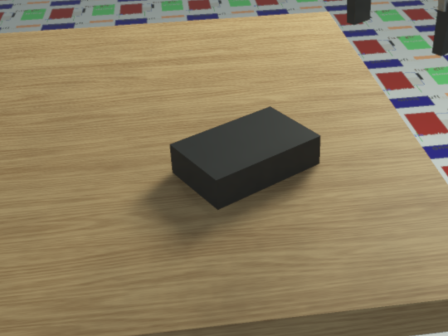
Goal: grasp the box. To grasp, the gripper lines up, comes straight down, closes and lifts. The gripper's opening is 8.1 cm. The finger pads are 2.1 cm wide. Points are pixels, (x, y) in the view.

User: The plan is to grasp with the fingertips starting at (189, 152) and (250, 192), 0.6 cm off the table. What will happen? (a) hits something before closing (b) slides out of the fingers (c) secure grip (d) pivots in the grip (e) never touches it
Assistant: c
